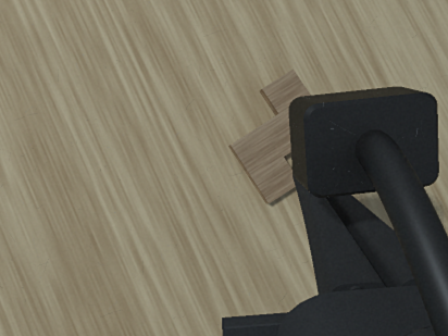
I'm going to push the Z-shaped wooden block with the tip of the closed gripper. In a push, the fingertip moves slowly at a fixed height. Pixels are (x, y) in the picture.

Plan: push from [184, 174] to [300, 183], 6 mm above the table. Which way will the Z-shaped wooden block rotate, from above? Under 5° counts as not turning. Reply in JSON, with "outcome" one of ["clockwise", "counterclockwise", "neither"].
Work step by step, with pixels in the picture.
In the picture, it goes mostly right.
The center of mass is at [279, 135].
The push's line passes below the center of mass.
Pushing right, below the center of mass, turns it counterclockwise.
Answer: {"outcome": "counterclockwise"}
